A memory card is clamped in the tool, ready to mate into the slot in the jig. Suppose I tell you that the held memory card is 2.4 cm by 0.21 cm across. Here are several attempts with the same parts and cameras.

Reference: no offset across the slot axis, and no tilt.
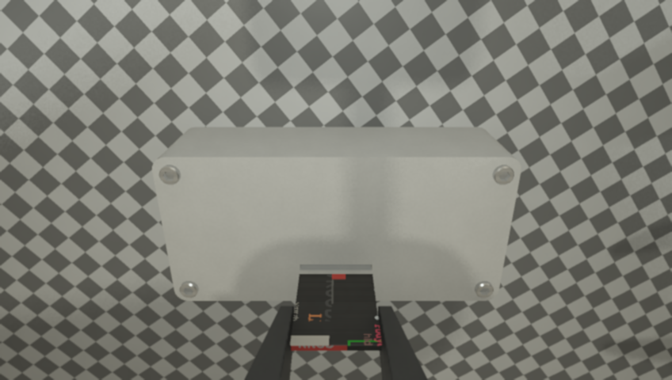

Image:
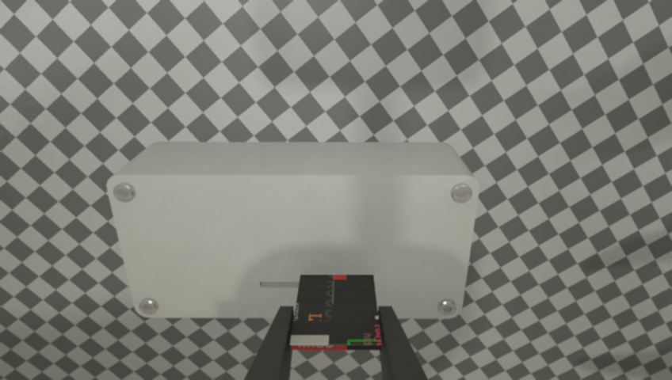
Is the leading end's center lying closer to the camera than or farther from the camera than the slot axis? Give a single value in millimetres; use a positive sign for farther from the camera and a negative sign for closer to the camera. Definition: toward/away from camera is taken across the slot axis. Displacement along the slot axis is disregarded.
-5
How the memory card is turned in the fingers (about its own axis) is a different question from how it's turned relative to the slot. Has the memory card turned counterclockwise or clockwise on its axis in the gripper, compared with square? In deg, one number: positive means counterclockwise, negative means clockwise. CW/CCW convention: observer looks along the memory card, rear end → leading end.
+0.6
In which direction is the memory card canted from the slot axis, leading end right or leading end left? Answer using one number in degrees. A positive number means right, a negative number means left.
+0.5
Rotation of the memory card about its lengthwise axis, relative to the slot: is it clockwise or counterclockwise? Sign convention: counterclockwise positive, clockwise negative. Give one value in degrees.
+0.6
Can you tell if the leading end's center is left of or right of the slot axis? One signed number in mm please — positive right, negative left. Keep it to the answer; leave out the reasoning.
+13
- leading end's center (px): (337, 277)

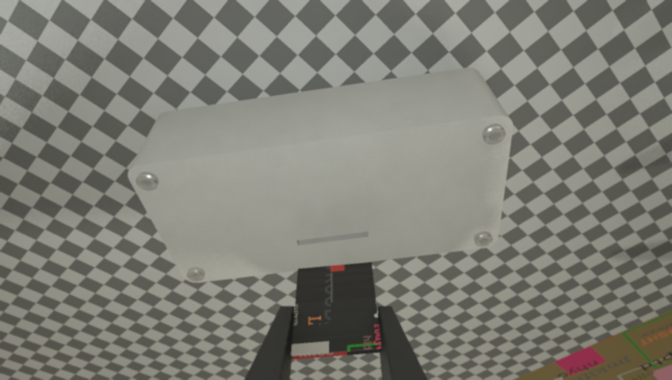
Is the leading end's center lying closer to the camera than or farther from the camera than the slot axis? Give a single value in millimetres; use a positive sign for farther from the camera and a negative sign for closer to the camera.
+2
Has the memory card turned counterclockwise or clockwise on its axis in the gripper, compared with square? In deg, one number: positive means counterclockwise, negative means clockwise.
+6.6
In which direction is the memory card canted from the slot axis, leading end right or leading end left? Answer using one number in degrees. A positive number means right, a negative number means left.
+1.3
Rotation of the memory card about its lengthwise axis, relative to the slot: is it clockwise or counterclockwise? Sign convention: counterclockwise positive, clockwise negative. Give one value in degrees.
-1.4
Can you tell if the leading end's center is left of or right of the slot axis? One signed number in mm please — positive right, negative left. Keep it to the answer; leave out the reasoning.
0
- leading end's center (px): (335, 267)

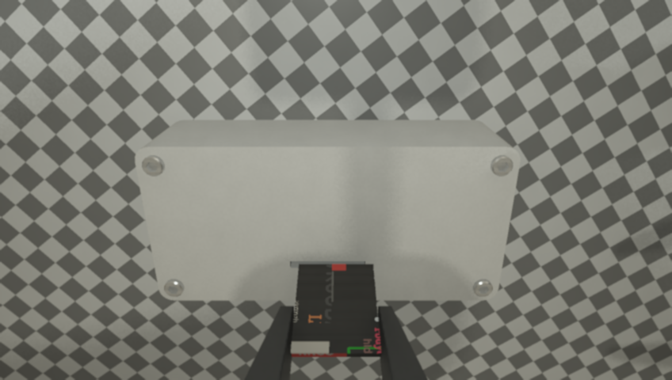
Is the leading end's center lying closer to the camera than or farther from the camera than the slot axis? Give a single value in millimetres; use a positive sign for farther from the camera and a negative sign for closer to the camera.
0
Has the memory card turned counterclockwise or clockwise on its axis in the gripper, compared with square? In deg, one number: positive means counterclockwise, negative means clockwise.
0.0
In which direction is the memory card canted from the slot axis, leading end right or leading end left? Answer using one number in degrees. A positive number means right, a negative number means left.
-0.2
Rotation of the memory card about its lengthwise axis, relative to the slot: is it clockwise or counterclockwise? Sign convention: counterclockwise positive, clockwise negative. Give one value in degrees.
0.0
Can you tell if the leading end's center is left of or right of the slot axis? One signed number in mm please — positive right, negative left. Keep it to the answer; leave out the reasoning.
+3
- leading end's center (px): (336, 265)

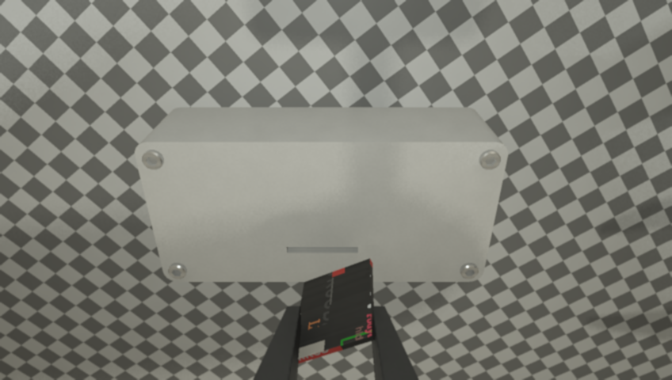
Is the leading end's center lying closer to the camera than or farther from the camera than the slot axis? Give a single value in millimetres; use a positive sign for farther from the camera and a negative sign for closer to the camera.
+2
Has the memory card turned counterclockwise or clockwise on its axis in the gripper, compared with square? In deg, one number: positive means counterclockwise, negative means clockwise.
+26.9
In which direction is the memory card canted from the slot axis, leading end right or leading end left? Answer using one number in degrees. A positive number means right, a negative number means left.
+3.0
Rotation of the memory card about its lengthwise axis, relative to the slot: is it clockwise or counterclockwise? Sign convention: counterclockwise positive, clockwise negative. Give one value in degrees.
+26.9
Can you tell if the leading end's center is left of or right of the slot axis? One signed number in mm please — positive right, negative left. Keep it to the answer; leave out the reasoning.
+5
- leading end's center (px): (337, 272)

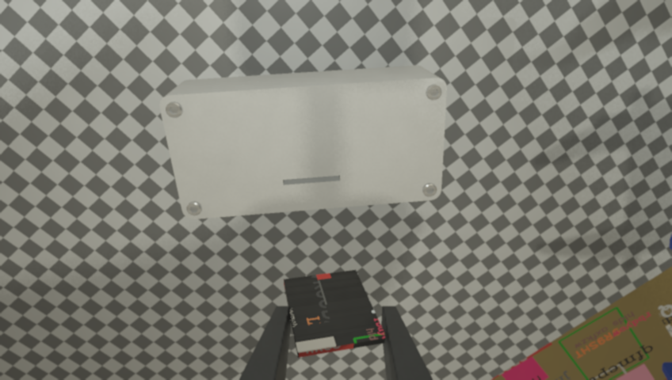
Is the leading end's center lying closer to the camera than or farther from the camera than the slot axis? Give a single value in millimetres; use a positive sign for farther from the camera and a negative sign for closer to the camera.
+12
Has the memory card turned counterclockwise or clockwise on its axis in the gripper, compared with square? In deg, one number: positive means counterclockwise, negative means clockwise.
-0.1
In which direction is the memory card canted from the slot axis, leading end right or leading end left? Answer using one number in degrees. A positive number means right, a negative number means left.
-8.0
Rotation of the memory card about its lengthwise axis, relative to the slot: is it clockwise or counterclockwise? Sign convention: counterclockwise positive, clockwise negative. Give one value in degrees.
-2.8
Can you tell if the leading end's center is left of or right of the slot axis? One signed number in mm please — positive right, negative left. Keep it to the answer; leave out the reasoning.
0
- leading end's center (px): (320, 276)

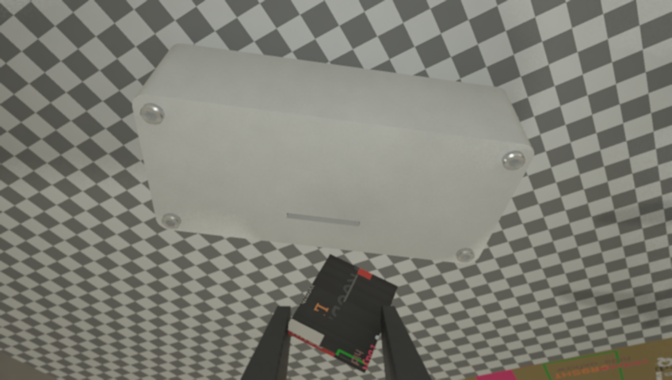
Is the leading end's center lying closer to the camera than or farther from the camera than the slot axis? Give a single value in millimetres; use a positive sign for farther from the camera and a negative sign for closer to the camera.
+9
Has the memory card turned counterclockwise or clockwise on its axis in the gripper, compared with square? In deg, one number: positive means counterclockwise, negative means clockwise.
-14.6
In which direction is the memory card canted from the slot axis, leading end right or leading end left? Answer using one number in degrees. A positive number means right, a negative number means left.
+19.3
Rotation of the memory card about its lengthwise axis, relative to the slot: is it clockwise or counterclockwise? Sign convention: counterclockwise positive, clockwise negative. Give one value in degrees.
-5.5
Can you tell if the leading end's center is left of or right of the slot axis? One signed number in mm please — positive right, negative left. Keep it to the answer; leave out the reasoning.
+14
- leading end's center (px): (362, 271)

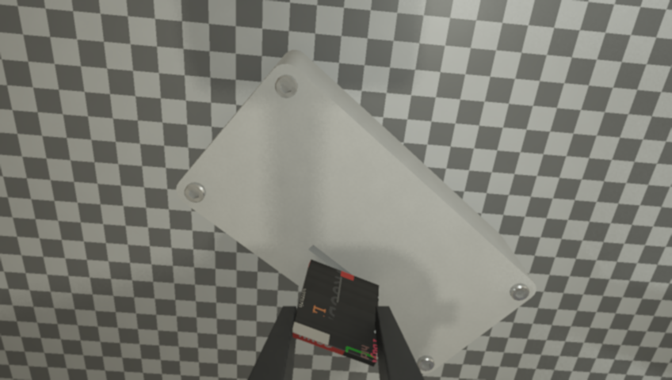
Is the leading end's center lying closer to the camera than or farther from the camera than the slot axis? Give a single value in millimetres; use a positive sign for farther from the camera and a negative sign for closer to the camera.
+1
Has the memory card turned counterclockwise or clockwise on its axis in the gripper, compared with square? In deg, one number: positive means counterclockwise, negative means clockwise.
-21.3
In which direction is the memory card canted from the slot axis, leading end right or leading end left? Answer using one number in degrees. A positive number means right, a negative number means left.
+6.5
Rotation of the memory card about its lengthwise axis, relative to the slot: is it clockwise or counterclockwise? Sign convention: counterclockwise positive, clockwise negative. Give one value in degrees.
+20.9
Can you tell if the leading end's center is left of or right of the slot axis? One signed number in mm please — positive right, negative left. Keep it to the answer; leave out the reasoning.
+2
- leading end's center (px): (344, 274)
